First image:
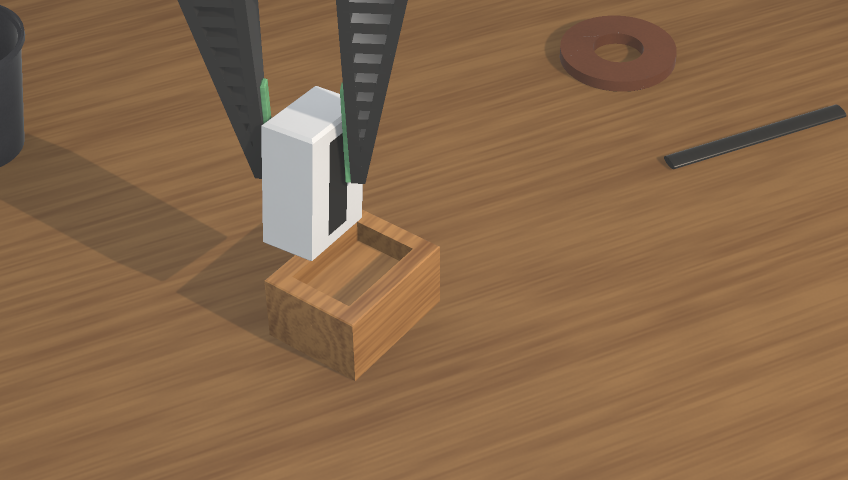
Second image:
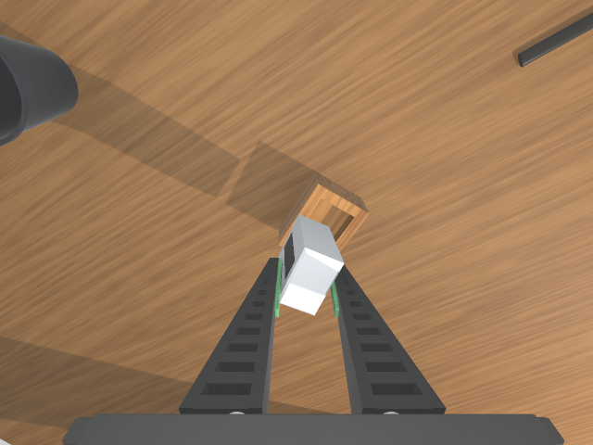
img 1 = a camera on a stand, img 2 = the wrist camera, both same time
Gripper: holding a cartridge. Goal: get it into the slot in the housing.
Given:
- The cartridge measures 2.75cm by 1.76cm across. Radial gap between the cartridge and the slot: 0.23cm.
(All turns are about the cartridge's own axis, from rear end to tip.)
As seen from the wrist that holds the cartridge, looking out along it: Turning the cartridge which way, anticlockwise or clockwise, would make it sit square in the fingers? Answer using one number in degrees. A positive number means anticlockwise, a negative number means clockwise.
25
